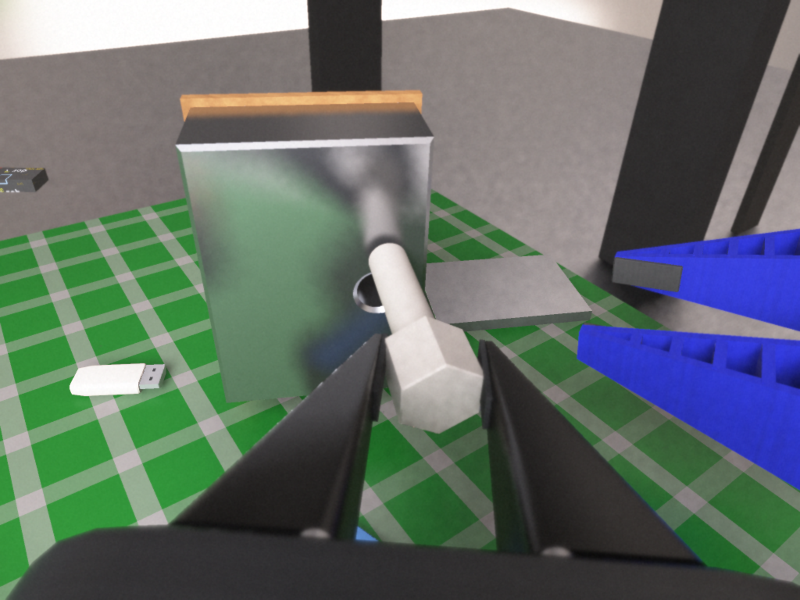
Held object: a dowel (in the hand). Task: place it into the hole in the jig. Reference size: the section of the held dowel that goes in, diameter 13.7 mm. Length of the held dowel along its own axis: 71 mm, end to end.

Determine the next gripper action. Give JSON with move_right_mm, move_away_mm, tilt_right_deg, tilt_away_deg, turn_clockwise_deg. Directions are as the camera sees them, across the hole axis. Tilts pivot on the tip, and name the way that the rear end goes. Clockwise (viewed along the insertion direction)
{"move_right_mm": -6.0, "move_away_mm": 14.8, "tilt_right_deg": -3, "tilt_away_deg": -2, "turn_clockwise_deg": 0}

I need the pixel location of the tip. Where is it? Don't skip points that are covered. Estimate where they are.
x=386, y=257

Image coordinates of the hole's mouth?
x=378, y=292

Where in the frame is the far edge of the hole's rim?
x=382, y=308

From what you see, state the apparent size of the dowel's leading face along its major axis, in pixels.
30 px

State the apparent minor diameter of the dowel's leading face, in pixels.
24 px

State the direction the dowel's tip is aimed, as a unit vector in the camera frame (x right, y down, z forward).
[-0.22, -0.58, 0.78]

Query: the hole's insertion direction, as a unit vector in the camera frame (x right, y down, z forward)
[-0.16, -0.57, 0.81]

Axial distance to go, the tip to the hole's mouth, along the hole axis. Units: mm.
1 mm

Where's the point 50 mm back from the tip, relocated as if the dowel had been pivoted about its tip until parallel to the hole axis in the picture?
x=411, y=347

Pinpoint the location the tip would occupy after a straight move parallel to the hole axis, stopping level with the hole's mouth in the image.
x=386, y=255

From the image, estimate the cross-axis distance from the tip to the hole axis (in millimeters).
16 mm
